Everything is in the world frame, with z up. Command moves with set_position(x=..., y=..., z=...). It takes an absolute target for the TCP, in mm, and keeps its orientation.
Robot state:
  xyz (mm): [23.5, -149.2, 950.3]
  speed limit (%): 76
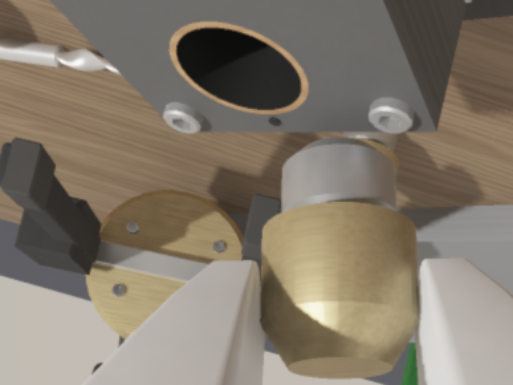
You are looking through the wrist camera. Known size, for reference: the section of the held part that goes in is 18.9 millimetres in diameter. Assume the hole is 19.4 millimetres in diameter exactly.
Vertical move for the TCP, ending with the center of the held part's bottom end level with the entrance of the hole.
set_position(x=23.5, y=-149.2, z=948.5)
